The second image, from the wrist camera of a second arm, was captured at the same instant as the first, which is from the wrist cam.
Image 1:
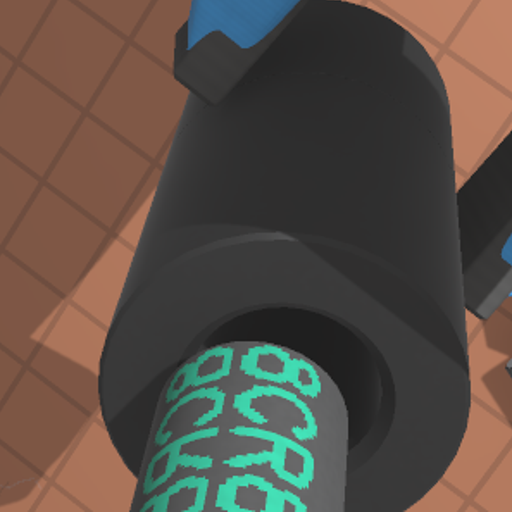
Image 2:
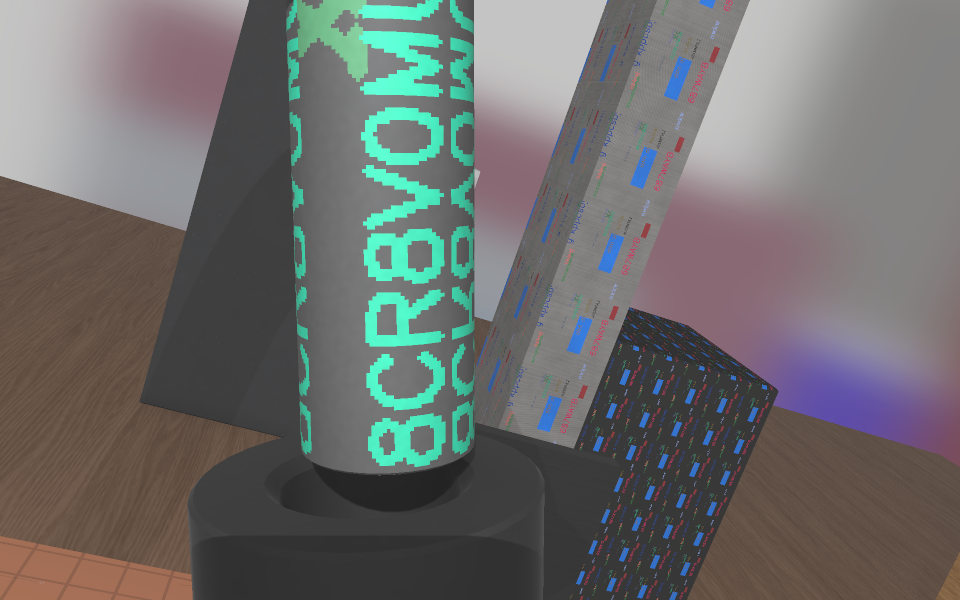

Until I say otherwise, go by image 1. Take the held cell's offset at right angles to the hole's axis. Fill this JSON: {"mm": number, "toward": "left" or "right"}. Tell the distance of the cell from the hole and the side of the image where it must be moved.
{"mm": 2, "toward": "right"}

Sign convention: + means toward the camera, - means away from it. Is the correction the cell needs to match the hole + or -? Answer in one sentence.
The correction is +.

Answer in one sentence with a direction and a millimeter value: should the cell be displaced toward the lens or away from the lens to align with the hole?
It should be displaced 1 mm toward the lens.
